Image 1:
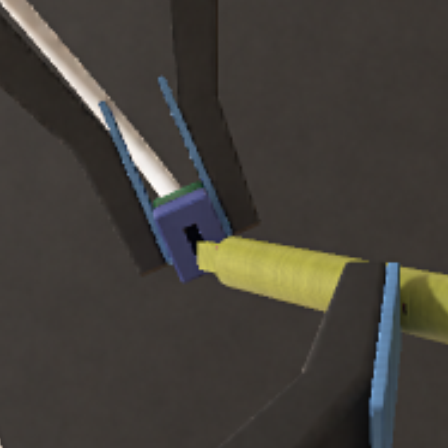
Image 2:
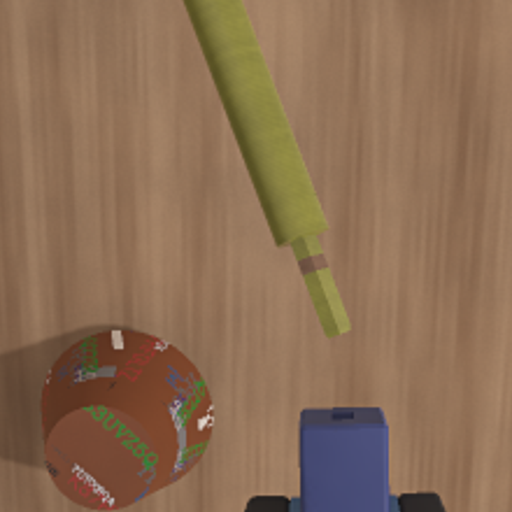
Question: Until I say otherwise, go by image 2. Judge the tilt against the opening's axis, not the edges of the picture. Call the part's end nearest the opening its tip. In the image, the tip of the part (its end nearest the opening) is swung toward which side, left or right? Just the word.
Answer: right

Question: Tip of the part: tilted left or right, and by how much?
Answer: Right by 20°

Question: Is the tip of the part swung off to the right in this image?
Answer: Yes.

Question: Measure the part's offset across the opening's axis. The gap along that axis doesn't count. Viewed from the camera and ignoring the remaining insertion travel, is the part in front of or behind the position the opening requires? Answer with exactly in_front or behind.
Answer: behind

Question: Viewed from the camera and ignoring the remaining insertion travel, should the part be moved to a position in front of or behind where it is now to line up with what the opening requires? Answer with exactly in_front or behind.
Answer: in_front

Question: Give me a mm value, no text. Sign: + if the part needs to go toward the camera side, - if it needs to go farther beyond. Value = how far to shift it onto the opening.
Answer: 1

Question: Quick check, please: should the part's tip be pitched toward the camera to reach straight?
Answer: No

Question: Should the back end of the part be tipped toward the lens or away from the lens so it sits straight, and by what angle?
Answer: Toward the lens, 6°

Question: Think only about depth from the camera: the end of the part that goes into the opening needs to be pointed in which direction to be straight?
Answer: Away from the camera
